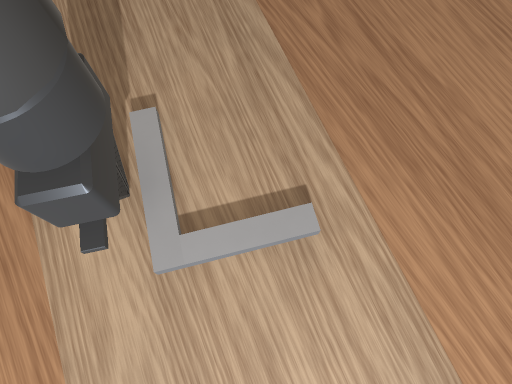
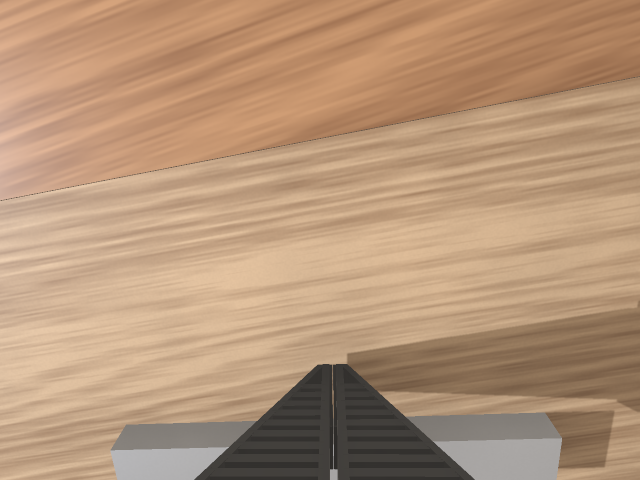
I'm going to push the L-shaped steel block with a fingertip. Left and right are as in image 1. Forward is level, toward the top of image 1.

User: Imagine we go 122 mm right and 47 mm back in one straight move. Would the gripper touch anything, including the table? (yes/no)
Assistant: yes
